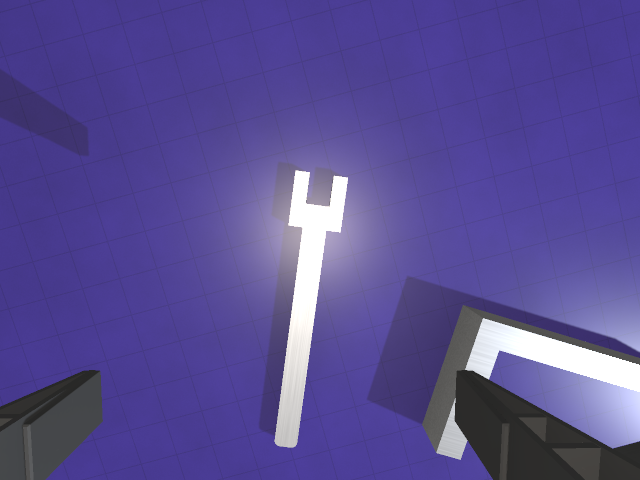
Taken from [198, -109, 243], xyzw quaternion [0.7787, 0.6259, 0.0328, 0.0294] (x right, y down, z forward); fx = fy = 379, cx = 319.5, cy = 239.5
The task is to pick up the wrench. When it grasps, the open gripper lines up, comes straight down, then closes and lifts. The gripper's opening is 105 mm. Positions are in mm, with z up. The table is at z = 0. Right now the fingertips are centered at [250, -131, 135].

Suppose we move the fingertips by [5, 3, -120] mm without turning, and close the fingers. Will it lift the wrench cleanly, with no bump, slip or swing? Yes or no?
No

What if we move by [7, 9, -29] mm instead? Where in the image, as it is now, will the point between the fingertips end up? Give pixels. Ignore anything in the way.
[313, 370]
